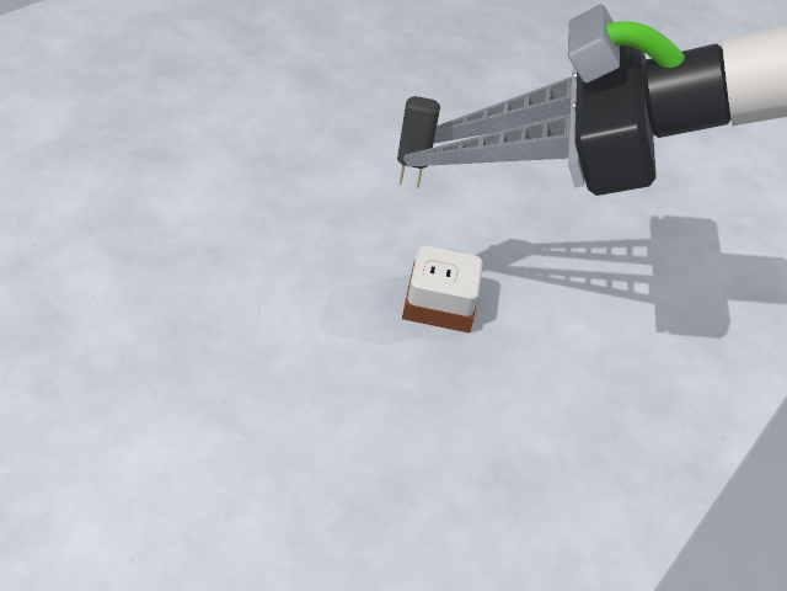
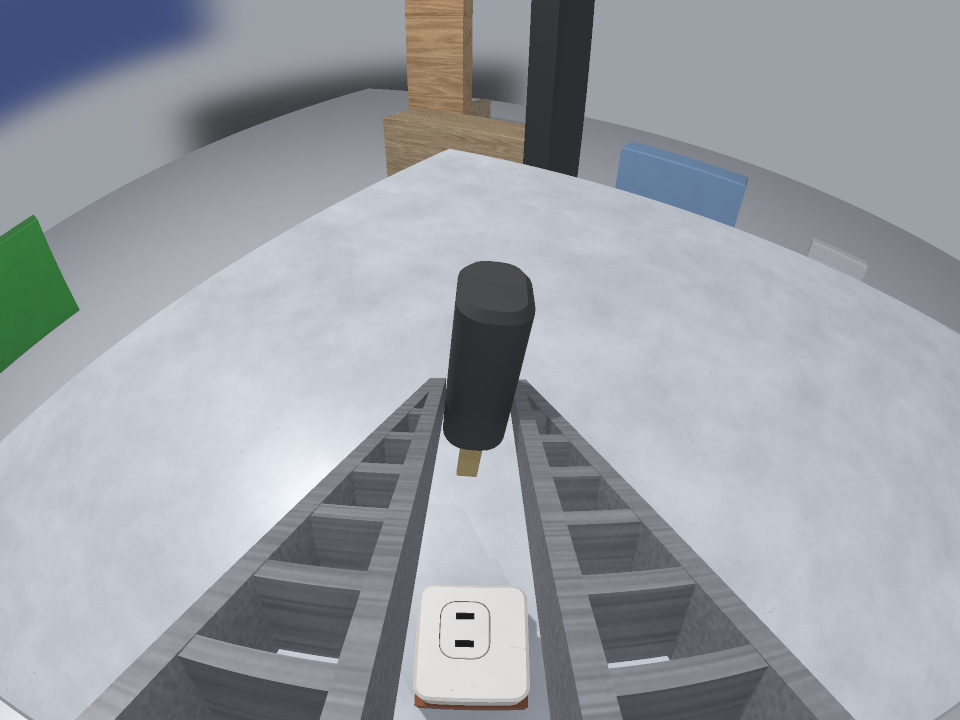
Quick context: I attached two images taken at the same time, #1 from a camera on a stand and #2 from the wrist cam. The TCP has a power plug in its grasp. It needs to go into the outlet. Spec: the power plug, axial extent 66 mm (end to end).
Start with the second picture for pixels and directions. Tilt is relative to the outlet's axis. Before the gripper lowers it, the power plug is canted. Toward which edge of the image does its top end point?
Right
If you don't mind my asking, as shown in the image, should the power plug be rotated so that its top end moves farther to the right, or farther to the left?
Its top end should move 5.9° farther to the left.
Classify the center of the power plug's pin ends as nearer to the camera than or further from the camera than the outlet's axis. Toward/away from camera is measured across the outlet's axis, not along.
Further
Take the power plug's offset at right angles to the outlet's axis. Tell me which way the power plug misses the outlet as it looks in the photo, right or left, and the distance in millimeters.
Right, 2.5 millimeters
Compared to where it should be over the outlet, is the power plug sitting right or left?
right
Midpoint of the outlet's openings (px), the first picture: (440, 271)
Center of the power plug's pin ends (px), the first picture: (409, 184)
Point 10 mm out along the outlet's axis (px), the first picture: (442, 262)
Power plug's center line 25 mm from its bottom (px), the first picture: (414, 154)
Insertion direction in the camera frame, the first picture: [-0.12, 0.66, 0.74]
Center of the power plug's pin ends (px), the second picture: (466, 458)
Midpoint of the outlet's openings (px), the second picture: (464, 629)
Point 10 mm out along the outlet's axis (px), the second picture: (464, 624)
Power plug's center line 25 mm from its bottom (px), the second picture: (475, 407)
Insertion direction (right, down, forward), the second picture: [-0.01, 0.73, 0.68]
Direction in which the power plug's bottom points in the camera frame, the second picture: [-0.12, 0.73, 0.68]
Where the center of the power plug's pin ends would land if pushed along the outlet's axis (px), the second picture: (468, 555)
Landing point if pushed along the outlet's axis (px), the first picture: (396, 261)
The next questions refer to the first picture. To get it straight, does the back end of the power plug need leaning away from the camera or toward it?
Toward the camera
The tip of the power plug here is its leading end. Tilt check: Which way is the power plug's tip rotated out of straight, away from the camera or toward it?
The tip is rotated 5.9° toward the camera.
